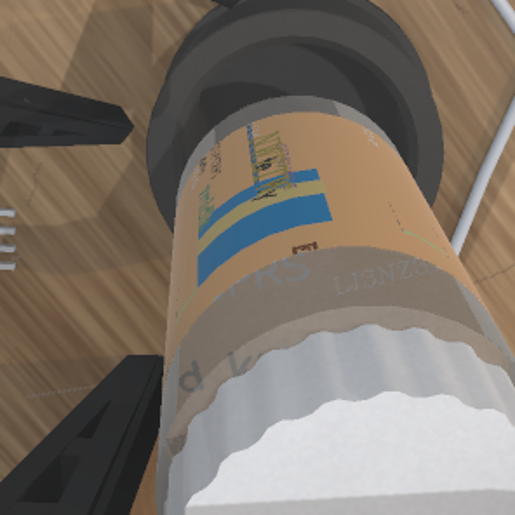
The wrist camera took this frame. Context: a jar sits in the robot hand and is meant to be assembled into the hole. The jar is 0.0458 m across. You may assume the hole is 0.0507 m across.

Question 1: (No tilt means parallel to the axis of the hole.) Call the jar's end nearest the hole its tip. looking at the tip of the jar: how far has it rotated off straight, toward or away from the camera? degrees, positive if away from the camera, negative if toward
-3°
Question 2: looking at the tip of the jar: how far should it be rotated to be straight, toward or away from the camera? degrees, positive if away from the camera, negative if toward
+3°
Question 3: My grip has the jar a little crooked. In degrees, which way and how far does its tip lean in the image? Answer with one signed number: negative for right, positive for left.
6°
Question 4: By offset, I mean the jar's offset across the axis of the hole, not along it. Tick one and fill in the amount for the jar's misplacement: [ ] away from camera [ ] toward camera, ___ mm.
Away from camera, 2.2 mm
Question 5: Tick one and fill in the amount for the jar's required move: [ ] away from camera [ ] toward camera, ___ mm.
Toward camera, 2.2 mm
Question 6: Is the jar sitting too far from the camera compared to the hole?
Yes
